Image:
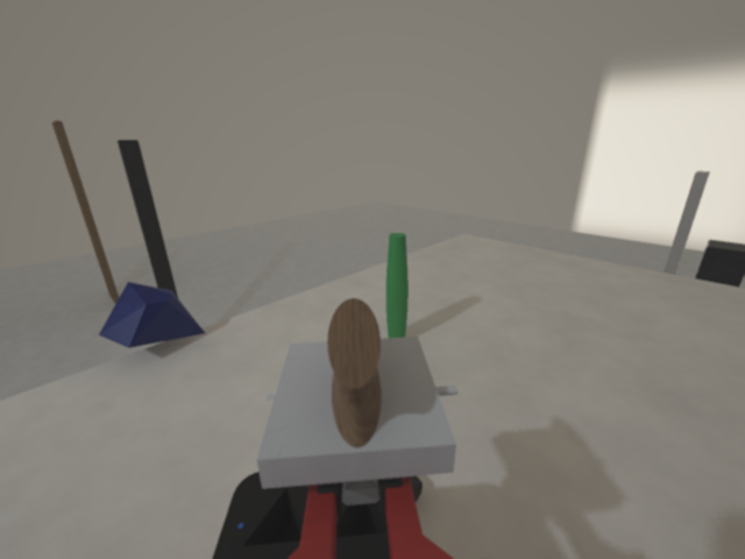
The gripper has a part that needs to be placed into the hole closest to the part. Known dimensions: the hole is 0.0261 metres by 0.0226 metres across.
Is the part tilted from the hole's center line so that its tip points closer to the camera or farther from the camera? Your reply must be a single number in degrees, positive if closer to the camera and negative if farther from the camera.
0
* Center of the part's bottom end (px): (361, 496)
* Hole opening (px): (362, 515)
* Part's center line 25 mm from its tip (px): (359, 450)
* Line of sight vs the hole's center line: 33°
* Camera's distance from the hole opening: 17.3 cm
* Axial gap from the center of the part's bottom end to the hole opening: 11.5 mm
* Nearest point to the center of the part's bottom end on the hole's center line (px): (361, 496)
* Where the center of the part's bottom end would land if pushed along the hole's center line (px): (362, 515)
